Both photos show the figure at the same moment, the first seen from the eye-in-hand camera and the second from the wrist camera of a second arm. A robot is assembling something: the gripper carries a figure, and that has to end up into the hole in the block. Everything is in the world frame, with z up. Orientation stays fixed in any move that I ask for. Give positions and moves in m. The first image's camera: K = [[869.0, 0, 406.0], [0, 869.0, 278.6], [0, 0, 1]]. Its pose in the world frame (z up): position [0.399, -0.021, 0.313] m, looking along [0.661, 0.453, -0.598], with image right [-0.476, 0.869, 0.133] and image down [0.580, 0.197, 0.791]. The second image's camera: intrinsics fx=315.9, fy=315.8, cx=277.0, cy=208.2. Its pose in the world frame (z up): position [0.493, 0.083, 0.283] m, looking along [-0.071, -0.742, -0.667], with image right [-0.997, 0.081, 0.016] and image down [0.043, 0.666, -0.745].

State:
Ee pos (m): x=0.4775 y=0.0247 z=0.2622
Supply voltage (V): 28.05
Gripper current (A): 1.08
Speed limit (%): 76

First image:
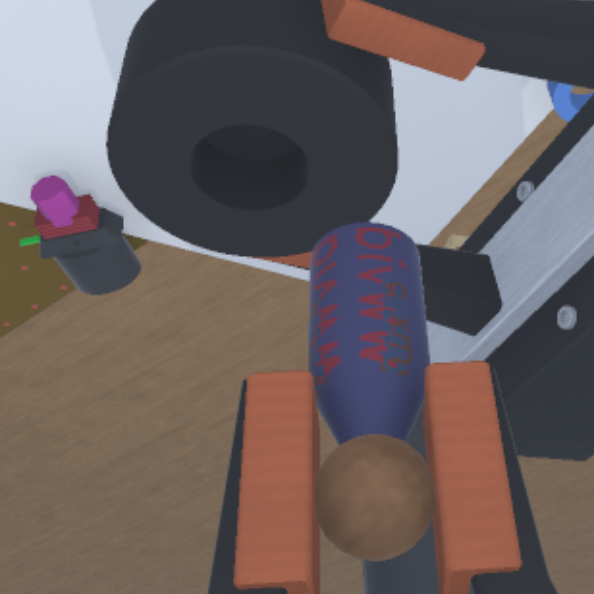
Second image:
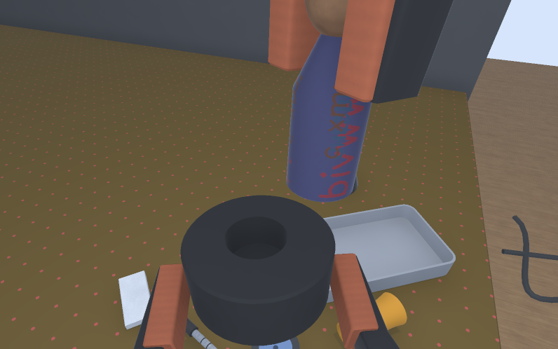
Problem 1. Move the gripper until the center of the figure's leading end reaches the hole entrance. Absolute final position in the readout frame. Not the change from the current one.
x=0.4922 y=0.0144 z=0.2352

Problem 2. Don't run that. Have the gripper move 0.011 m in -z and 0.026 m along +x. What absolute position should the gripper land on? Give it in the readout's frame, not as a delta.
x=0.5035 y=0.0247 z=0.2512
